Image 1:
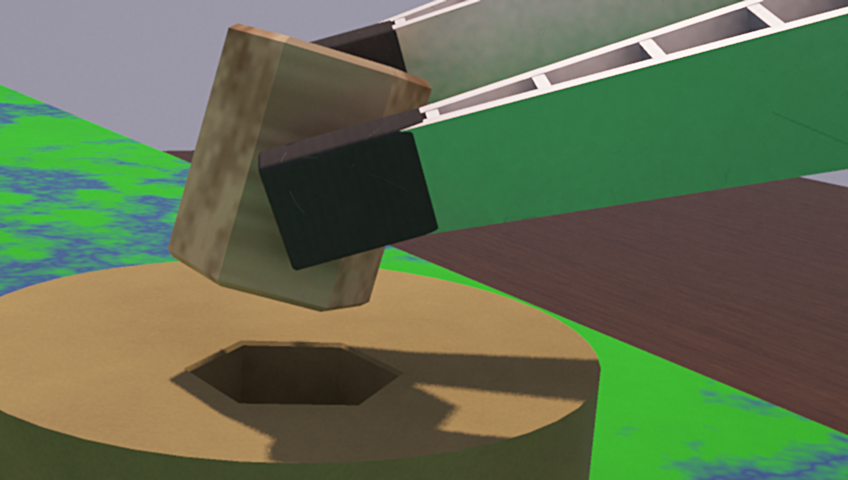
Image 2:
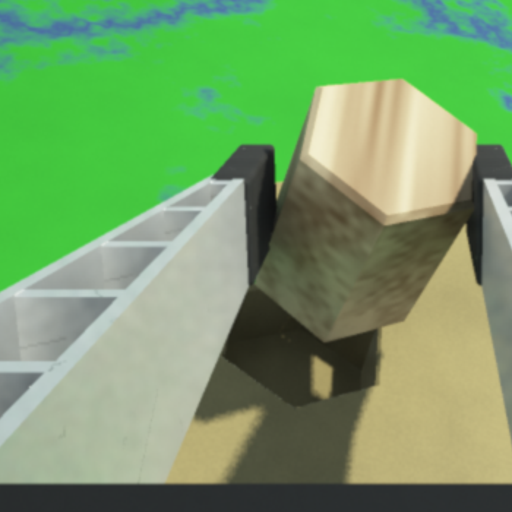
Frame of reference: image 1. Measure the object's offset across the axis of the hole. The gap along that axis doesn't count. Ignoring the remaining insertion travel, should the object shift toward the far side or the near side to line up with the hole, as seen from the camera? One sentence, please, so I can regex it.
It should shift toward the near side.
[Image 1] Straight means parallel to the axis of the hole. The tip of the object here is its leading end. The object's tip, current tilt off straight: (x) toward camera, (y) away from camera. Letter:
x
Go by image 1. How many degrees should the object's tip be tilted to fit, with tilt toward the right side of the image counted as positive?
13°
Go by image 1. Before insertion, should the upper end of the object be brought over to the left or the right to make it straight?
left
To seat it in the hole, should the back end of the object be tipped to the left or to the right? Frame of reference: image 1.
left
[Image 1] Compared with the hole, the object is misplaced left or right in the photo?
Left
